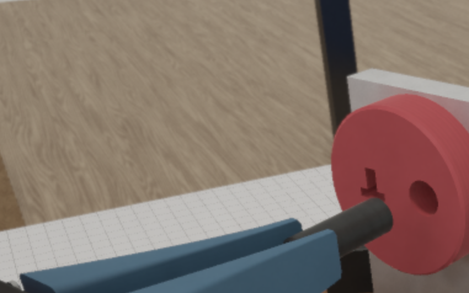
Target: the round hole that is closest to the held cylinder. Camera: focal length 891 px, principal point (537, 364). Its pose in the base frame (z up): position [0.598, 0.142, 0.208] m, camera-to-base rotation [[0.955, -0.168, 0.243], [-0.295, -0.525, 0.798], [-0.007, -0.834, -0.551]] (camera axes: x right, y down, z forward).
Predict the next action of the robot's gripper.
Move the held cylinder 1.9 mm down in the image and 1.1 mm away from the camera. Then push it straight in.

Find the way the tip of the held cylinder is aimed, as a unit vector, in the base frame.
[0.78, 0.63, 0.00]

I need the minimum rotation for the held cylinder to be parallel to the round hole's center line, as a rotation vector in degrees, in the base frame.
[0, 0, 0]

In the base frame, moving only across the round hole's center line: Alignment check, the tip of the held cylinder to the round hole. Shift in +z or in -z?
-z
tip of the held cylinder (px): (380, 214)
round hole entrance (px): (423, 198)
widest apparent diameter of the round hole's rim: 38 px
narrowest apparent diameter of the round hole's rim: 26 px
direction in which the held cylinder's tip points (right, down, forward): [0.56, -0.46, 0.69]
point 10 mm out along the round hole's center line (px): (406, 207)
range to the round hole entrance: 34.7 cm
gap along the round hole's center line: 23.6 mm
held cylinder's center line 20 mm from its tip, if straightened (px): (341, 234)
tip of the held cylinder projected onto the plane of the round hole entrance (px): (422, 193)
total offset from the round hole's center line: 2.2 mm
